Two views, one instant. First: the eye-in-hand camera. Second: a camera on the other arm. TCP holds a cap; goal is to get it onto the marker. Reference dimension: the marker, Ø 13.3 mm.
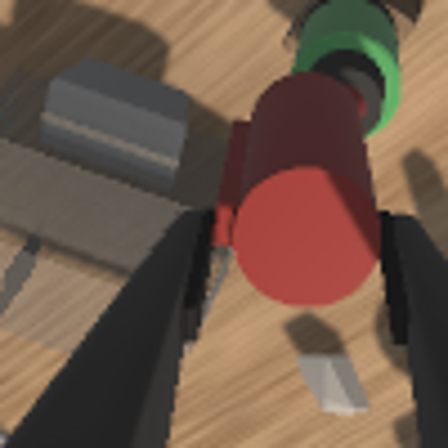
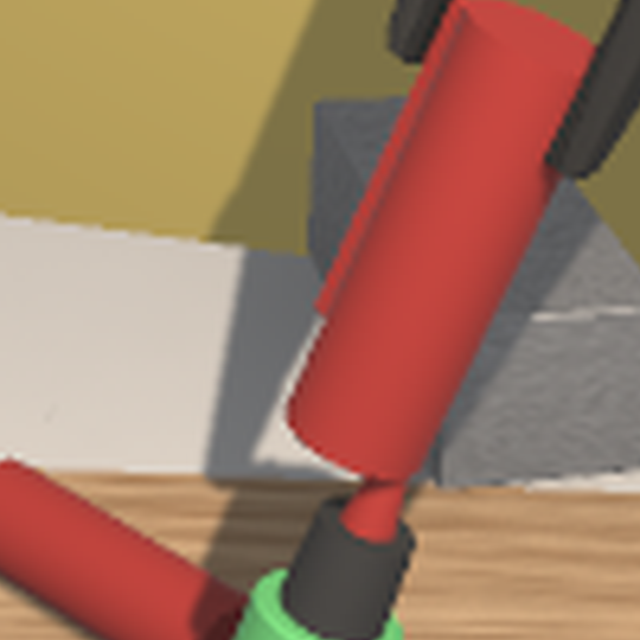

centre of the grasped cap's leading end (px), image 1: [306, 126]
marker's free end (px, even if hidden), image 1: [343, 118]
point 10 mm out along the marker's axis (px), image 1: [342, 135]
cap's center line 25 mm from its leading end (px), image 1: [306, 173]
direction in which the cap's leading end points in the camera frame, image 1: [0.00, -0.15, 0.99]
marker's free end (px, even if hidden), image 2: [393, 466]
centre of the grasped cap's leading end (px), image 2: [352, 437]
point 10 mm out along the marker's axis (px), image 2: [425, 391]
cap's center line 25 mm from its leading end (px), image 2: [440, 251]
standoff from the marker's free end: 1 mm
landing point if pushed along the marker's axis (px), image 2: [351, 441]
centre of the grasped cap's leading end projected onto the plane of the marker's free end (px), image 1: [306, 125]
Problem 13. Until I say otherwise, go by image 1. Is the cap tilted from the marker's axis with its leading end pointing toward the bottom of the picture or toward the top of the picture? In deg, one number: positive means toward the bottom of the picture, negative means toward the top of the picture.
0
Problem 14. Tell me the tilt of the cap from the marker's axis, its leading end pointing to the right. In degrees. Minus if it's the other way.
-3
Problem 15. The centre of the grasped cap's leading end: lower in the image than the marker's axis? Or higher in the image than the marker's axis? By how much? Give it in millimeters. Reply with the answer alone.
1 mm lower
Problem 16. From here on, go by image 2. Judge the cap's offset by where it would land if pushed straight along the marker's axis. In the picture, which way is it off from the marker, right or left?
left
